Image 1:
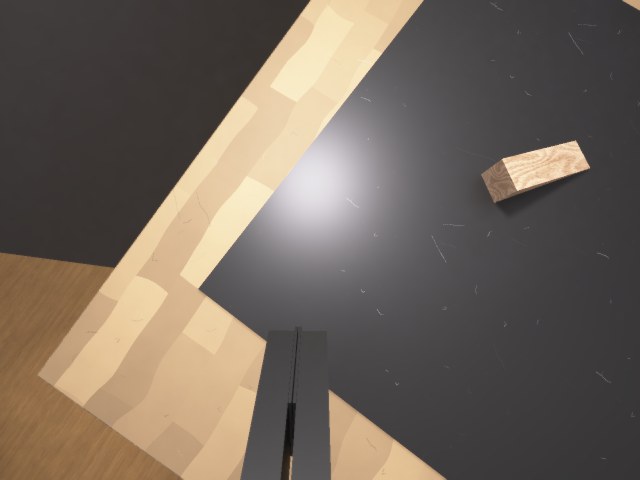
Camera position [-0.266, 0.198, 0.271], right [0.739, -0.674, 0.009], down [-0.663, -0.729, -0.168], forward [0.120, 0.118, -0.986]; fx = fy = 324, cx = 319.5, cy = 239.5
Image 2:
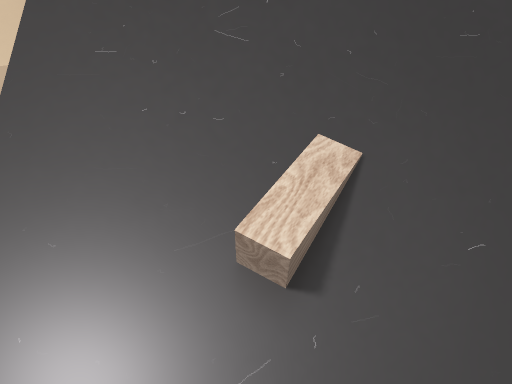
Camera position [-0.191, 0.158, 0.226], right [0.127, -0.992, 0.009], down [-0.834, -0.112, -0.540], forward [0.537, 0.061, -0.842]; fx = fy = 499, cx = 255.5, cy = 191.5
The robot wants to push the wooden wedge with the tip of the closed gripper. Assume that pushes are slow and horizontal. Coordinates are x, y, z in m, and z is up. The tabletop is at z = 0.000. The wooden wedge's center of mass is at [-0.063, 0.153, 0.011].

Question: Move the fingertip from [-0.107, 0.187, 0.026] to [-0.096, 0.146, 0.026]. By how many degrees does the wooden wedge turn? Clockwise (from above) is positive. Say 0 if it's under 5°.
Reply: -20
